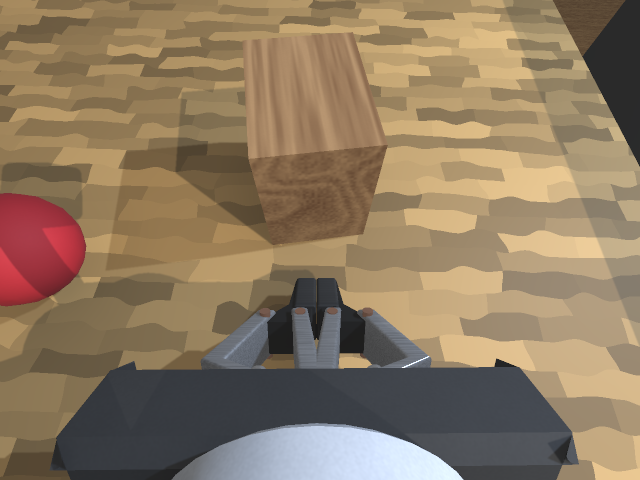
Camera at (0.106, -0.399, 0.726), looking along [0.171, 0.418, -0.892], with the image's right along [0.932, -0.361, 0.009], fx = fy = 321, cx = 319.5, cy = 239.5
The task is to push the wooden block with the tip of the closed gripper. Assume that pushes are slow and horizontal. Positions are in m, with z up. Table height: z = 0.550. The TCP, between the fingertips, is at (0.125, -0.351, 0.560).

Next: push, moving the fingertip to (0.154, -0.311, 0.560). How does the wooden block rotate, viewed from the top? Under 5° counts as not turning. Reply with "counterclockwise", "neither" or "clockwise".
counterclockwise

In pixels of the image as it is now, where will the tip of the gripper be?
(337, 217)

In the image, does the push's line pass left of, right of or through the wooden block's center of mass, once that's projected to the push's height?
Right of it
